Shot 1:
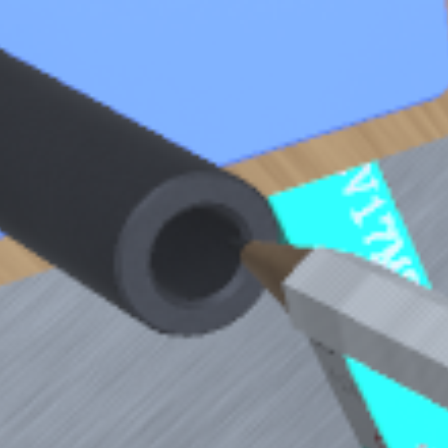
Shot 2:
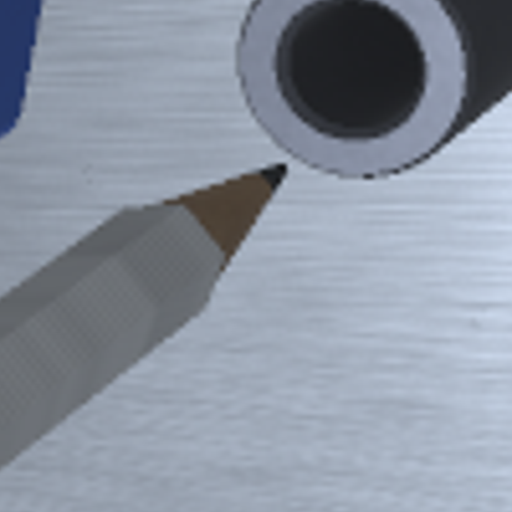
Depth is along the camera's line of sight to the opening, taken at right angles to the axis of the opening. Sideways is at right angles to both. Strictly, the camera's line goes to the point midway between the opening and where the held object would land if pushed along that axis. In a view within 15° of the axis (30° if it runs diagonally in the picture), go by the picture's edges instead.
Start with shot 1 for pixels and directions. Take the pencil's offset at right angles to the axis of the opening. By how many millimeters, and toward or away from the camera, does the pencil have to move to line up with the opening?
3 mm away from the camera.
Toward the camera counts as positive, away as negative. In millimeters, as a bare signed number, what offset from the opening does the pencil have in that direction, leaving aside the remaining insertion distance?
3
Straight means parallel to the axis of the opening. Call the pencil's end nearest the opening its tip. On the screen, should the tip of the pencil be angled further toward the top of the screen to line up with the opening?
Yes
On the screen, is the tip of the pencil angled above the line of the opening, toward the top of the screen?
No
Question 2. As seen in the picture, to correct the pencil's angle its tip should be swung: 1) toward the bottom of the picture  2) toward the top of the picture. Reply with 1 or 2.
2
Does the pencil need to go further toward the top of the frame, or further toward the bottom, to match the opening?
Further toward the bottom
